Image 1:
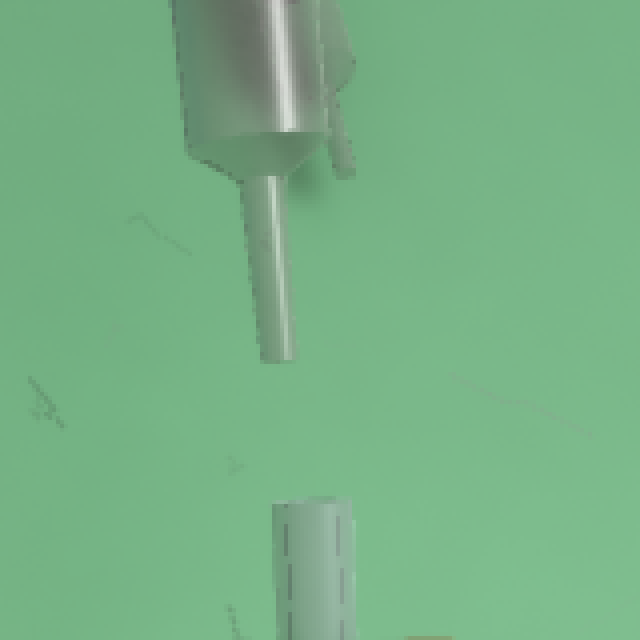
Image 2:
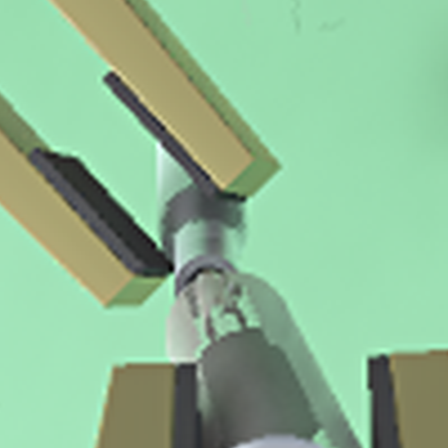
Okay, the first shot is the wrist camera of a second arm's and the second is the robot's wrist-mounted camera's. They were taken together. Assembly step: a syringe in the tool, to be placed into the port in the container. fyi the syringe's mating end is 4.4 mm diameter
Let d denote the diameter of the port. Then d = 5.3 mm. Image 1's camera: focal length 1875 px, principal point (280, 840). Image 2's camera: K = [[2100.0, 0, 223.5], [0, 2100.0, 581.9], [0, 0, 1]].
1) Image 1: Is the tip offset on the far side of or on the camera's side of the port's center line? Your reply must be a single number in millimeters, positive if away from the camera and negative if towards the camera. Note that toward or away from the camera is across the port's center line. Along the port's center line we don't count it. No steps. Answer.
-3
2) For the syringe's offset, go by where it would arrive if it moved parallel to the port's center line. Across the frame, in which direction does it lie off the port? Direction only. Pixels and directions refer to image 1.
left
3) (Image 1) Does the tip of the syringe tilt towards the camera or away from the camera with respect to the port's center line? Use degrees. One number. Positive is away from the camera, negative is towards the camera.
-3
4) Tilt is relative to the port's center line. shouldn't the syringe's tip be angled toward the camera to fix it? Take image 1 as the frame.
no
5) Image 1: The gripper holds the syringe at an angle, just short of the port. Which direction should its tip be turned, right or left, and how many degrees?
Left, 3 degrees
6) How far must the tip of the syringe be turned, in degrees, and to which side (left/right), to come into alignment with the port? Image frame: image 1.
3 degrees, left
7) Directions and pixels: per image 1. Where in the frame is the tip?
(279, 361)
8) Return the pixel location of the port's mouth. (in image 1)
(311, 500)
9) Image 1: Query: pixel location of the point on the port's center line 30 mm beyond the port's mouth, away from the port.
(297, 177)
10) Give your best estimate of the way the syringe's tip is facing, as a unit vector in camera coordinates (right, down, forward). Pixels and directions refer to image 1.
[0.10, 0.98, 0.19]
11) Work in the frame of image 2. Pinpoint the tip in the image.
(209, 286)
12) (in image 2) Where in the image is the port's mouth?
(208, 287)
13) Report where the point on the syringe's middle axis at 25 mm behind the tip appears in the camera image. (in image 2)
(235, 348)
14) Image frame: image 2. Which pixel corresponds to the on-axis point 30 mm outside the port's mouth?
(214, 359)
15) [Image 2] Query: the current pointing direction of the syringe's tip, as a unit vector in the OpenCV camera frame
[-0.11, -0.38, 0.92]
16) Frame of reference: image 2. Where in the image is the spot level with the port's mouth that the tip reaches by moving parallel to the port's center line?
(207, 257)
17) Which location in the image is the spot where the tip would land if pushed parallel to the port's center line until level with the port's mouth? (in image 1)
(286, 504)
